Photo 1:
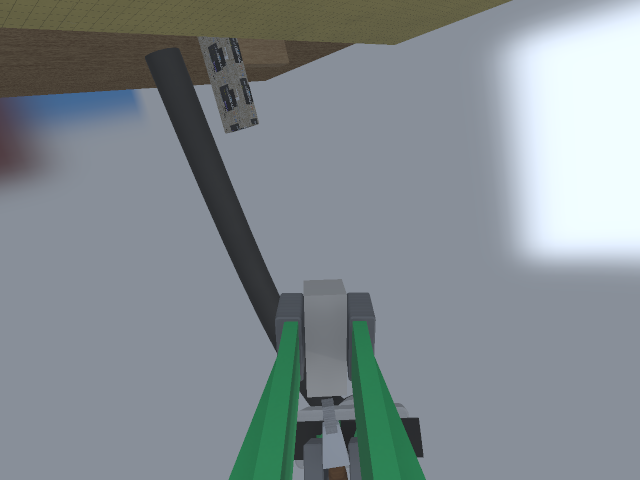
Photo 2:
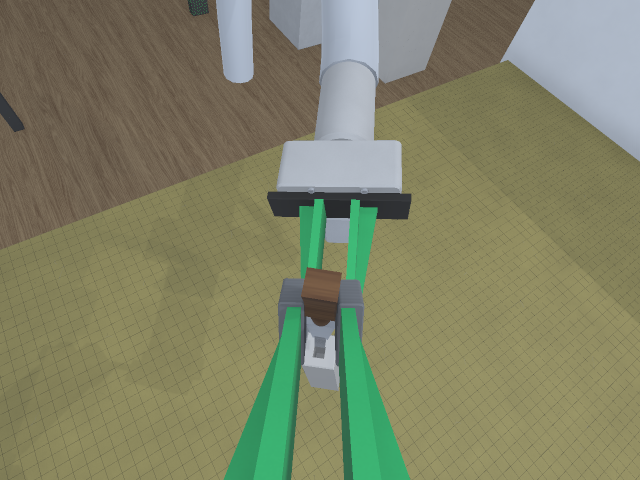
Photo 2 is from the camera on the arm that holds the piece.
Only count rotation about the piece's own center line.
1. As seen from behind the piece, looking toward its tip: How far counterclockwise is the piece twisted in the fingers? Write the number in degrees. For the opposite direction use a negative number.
-9
